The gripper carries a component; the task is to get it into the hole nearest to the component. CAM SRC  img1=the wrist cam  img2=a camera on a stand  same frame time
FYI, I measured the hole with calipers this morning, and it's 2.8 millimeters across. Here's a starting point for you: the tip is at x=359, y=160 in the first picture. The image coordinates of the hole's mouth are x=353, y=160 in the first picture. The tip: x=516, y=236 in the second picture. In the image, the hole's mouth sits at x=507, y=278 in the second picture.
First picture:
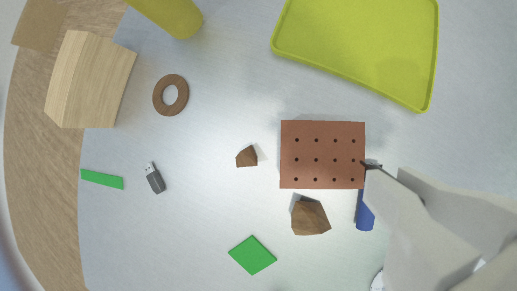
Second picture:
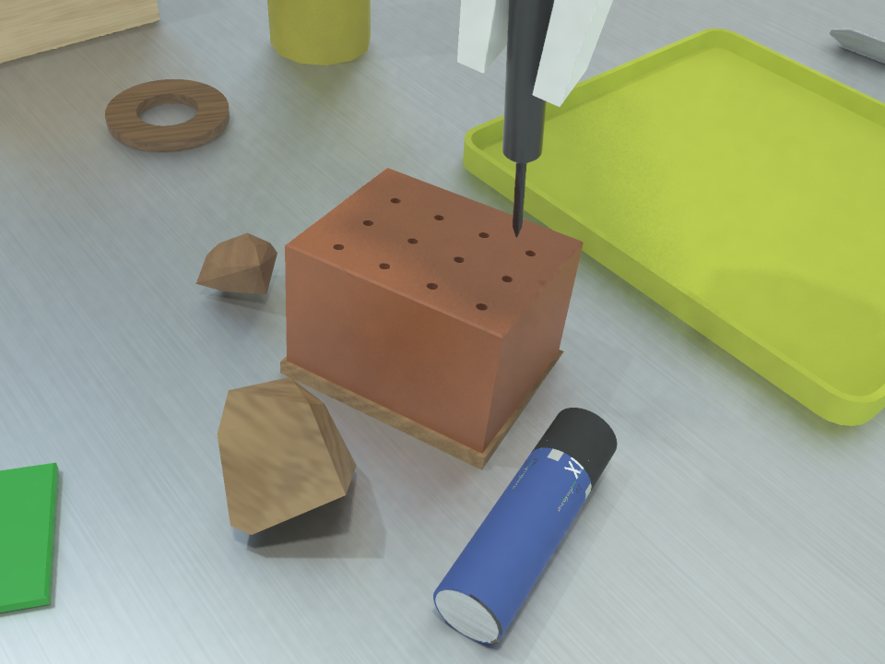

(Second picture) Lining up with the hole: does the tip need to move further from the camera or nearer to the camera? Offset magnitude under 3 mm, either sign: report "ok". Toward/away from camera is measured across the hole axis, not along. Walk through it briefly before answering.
The second picture: tip at x=516, y=236, hole at x=507, y=278
The first picture: tip at x=359, y=160, hole at x=353, y=160
Let g be the gap along the axis, d the offset away from the second picture's camera, and s the offset to the right in the second picture
s ≈ 0.6 mm
In the second picture it looks 10.8 mm out along the axis: 0.81 g + 0.59 d = 10.8
In the first picture it looks -0.5 mm across the axis (down is positive): -0.87 d - 0.48 s = -0.5
Solving: g = 13.2 mm, d = 0.2 mm
So: ok
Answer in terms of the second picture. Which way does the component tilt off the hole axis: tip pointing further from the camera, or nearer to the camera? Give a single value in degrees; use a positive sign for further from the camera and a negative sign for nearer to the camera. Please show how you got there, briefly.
If it were straight, the component would be seen about 57° from end-on
It's seen about 47° from end-on
Its tail end leans 57 - 47 = 10° nearer to the camera, so its tip points further from the camera
So: 10
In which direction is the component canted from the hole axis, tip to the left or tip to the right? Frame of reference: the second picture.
right
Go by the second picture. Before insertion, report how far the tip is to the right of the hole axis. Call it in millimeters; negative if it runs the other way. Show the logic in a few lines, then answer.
Tip at x=516, y=236, hole at x=507, y=278
Gap along the axis ≈ 13.2 mm
Pushed straight in, it lands at x=509, y=278
Its miss has a component of 2.2 px to the right
Scale that way ≈ 3.82 px/mm
Offset = 2.2 / 3.82 = 0.6 mm
So: 0.6
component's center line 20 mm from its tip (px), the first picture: x=369, y=168
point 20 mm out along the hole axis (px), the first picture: x=362, y=161
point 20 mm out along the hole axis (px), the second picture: x=518, y=214
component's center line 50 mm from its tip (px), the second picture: x=527, y=65
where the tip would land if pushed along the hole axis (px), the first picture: x=354, y=159
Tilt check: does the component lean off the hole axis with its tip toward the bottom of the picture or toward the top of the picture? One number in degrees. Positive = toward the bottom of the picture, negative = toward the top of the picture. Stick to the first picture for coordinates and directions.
-11
